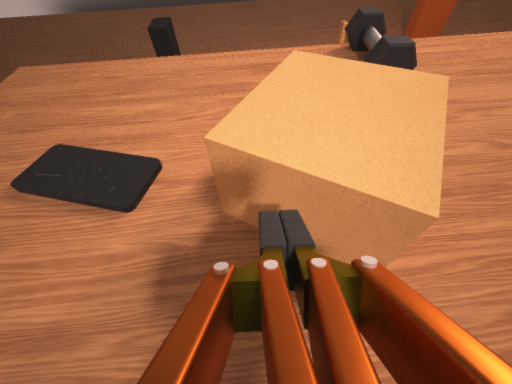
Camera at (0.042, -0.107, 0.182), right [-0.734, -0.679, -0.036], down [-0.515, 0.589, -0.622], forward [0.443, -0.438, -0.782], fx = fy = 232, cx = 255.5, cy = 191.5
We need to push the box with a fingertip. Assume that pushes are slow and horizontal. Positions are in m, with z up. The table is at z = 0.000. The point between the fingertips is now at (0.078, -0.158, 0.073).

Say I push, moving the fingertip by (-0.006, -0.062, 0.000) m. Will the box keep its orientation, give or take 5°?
No.

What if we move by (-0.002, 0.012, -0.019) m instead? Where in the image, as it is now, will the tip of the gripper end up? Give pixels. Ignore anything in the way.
(266, 261)

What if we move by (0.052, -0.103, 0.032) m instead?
(315, 70)
